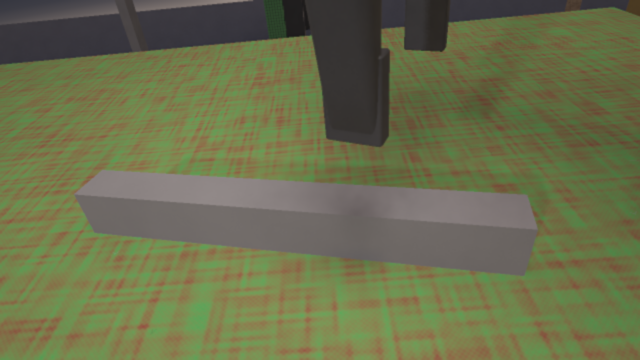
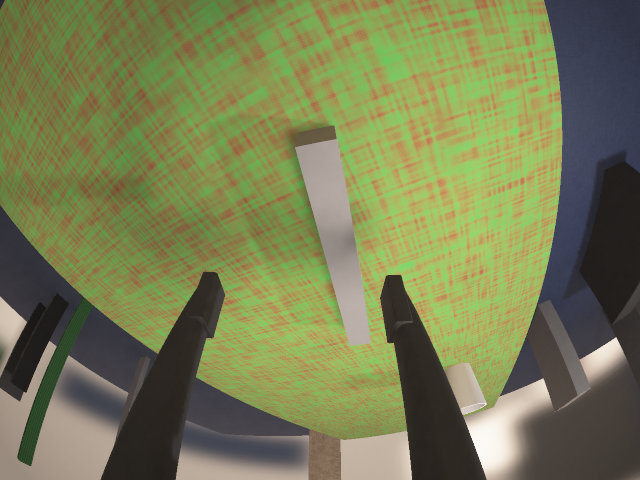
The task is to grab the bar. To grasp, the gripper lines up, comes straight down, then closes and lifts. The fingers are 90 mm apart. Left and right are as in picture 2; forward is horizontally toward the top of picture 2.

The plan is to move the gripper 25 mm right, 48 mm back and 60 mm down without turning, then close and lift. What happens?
It's held firmly, and lifts cleanly.

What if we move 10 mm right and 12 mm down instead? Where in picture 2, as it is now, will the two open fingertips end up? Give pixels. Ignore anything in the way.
(242, 269) and (396, 271)

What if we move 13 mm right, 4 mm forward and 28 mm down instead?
(252, 245) and (397, 247)
